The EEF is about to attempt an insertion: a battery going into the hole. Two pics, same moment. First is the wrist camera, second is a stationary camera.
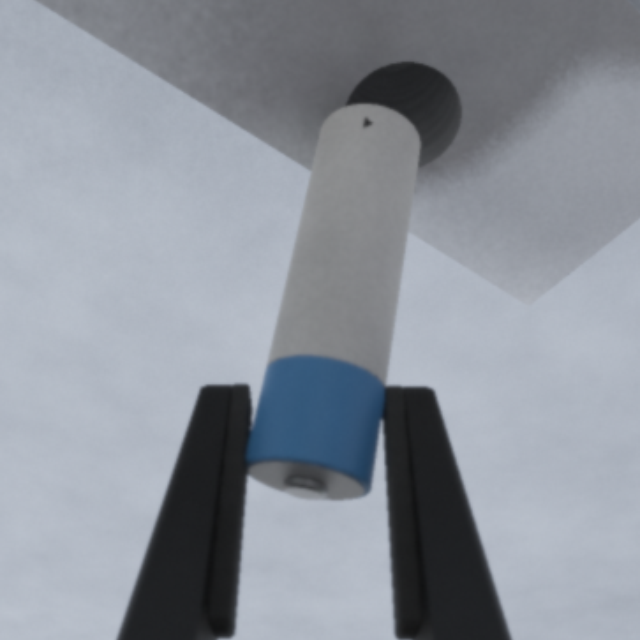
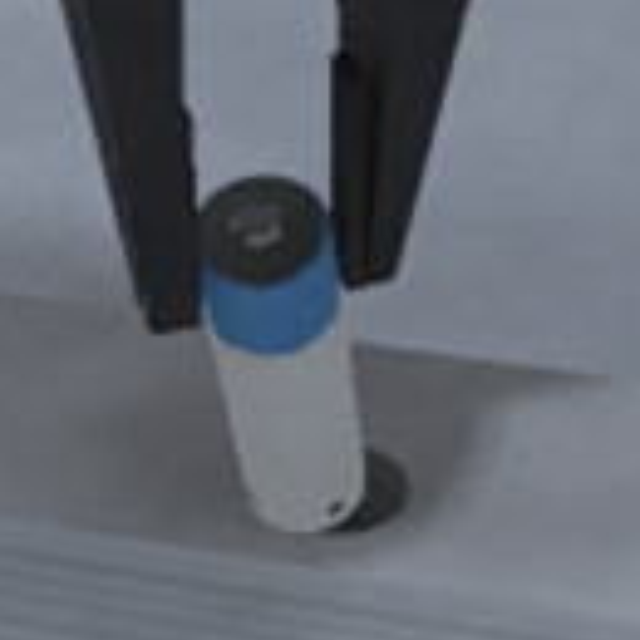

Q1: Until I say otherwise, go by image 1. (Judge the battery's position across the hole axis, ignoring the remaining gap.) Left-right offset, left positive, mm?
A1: 5 mm
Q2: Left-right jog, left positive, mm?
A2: -5 mm
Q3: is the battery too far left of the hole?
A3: yes
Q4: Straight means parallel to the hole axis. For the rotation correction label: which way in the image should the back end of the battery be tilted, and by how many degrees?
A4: Right, 12°
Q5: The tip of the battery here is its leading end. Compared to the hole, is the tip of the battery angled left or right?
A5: Right.
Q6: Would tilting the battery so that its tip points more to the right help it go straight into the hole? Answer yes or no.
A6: no
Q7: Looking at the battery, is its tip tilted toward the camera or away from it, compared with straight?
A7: toward
